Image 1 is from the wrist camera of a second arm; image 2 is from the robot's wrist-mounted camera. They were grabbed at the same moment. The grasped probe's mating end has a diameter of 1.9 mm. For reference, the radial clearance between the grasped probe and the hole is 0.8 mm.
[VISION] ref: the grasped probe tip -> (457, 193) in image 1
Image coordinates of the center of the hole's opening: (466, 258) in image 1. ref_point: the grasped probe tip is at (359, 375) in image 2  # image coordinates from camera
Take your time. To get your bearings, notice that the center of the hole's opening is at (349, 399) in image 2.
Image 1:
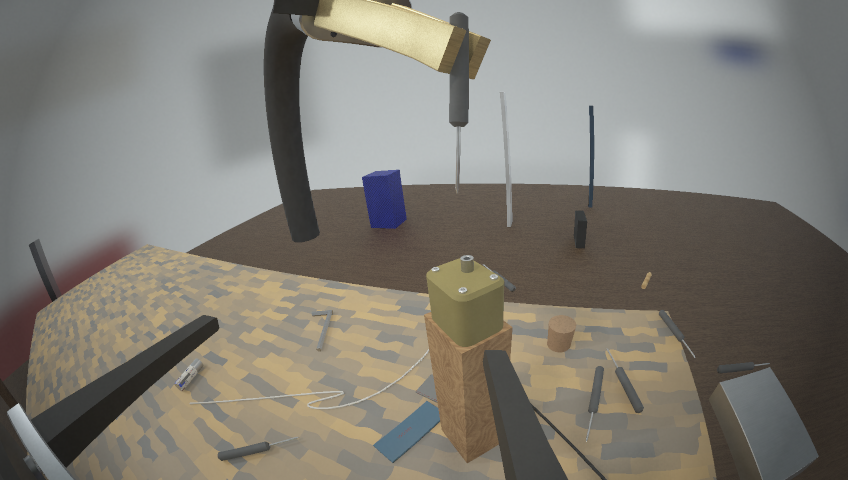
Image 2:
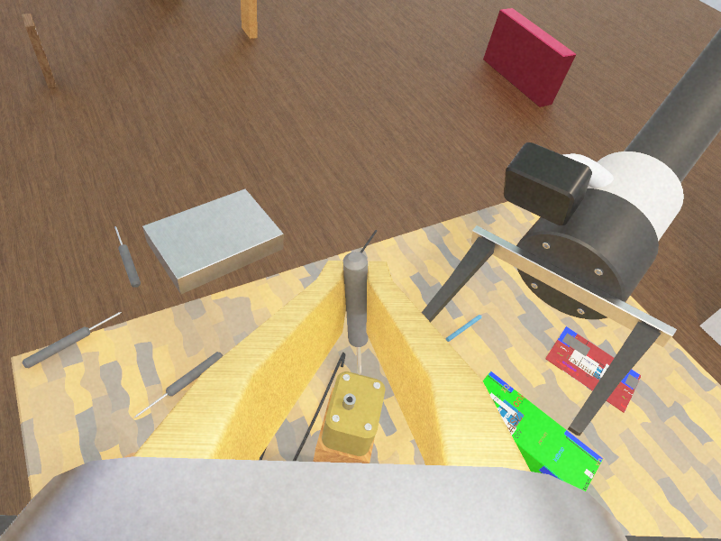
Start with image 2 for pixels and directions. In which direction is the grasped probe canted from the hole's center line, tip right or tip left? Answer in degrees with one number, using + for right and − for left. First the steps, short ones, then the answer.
Tip at (359, 375)
50 mm back along its center line: (357, 316)
If it were straight, that would be at (375, 318)
The difference has a component of 18.3 px left
At about 2.4 px/mm, that's 18.3 / 2.4 = 7.6 mm
Its rear end leans asin(7.6 / 50) = 9° that way, so its tip points right
Answer: 9

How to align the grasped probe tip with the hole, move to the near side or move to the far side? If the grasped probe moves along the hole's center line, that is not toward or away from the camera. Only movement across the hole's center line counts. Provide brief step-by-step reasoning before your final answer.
Image 2: tip at (359, 375), hole at (349, 399)
Image 1: tip at (457, 193), hole at (466, 258)
Let g be the gap along the axis, d the offset away from image 2's camera, and s the offset to the right in image 2
s ≈ 1.4 mm
In image 2 it looks 12.4 mm out along the axis: 0.44 g + 0.9 d - 0.01 s = 12.4
In image 1 it looks 30.3 mm out along the axis: 0.89 g - 0.39 d - 0.24 s = 30.3
Solving: g = 33.3 mm, d = -2.5 mm
Answer: Far side
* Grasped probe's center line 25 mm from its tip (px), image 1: (458, 140)
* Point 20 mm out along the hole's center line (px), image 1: (464, 220)
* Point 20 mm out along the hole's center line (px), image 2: (354, 382)
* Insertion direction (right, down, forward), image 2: [-0.14, 0.63, 0.76]
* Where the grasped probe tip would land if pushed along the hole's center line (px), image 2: (351, 403)
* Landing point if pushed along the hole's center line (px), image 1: (462, 257)

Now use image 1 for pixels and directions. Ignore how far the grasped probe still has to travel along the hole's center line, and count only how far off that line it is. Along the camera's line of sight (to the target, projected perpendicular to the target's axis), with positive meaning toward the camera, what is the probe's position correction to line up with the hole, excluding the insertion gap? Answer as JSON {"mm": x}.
{"mm": 1.4}

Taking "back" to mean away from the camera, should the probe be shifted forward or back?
forward

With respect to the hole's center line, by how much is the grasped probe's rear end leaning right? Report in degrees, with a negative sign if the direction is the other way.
7

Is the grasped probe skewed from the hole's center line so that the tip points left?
Yes
